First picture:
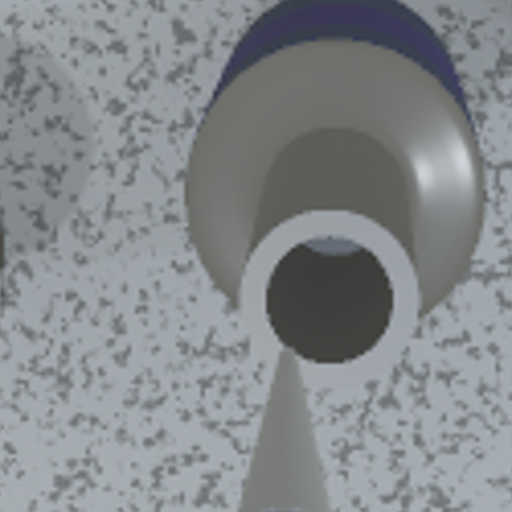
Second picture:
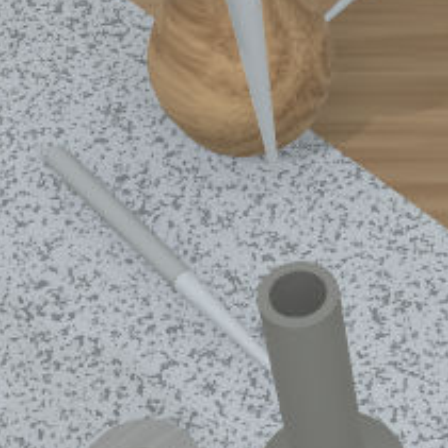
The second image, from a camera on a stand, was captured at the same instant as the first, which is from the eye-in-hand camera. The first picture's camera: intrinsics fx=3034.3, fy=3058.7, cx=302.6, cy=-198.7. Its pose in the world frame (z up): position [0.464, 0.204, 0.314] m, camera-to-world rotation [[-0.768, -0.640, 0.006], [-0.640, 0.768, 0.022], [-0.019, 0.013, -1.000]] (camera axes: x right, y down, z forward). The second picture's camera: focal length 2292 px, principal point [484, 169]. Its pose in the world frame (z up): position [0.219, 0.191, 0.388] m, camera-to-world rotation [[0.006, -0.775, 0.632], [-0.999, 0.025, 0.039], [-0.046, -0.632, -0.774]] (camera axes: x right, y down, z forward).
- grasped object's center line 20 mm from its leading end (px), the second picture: [260, 90]
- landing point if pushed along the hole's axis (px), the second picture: [295, 280]
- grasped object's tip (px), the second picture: [275, 173]
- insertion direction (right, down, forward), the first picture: [0.02, -0.01, 1.00]

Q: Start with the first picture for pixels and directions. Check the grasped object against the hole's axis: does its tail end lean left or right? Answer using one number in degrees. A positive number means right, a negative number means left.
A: 1.1
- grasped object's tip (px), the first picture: [288, 356]
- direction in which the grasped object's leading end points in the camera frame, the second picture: [0.04, 0.62, 0.79]
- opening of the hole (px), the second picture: [297, 294]
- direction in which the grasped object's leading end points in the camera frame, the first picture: [0.00, -0.02, 1.00]

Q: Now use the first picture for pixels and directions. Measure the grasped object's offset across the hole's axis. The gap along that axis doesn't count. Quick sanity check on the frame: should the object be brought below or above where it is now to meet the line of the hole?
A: Below

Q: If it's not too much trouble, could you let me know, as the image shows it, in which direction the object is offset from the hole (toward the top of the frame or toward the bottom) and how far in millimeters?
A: Toward the top of the frame, 1.3 mm
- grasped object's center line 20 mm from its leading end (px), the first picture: [286, 425]
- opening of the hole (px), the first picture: [329, 300]
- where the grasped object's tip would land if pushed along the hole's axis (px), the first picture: [296, 282]
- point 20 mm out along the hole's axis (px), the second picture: [283, 219]

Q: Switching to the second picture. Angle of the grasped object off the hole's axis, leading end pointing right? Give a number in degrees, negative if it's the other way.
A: -0.1

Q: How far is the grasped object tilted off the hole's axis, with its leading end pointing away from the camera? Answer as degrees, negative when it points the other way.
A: 1.2

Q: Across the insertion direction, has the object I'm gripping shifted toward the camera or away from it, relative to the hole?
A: It has shifted away from the camera.

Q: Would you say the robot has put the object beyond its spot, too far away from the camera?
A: Yes
